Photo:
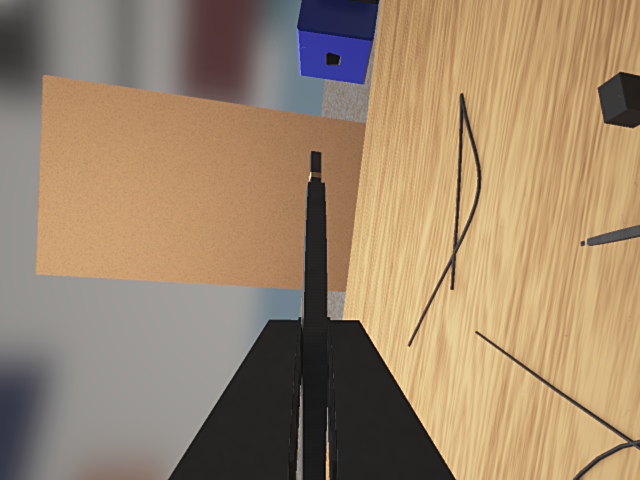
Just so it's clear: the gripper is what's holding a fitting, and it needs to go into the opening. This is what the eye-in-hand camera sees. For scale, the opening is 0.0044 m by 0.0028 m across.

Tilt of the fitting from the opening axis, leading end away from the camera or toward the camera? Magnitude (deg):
1° away

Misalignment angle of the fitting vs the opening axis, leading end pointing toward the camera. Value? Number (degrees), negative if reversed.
-1

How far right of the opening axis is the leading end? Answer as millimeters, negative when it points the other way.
-0.5

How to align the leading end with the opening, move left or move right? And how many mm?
0.5 mm right

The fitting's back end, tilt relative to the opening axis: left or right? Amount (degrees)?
8° right

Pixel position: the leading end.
[315, 154]

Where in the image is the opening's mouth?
[333, 59]

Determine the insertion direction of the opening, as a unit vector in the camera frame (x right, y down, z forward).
[0.15, -0.97, 0.18]

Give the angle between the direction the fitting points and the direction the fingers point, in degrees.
55

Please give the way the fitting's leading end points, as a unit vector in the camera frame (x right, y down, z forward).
[0.01, -0.98, 0.18]

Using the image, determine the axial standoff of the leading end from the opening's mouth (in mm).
22.1

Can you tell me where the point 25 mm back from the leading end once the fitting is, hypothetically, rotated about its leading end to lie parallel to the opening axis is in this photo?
[296, 269]

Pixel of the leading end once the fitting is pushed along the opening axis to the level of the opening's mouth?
[330, 61]
